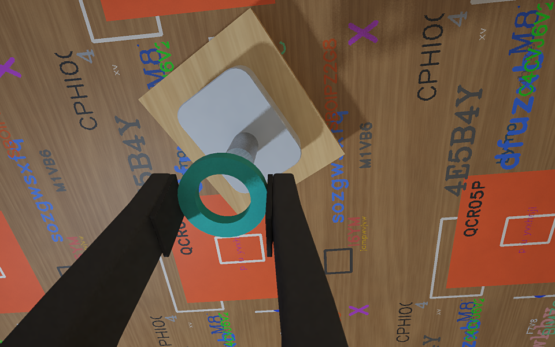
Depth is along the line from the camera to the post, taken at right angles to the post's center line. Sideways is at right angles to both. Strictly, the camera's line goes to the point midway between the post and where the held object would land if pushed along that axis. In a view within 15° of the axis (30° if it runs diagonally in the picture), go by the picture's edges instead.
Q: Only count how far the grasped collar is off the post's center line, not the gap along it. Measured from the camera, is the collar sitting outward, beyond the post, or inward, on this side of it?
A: Outward

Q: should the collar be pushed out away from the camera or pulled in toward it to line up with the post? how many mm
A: pulled in toward the camera, 1.0 mm

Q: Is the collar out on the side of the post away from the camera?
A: Yes
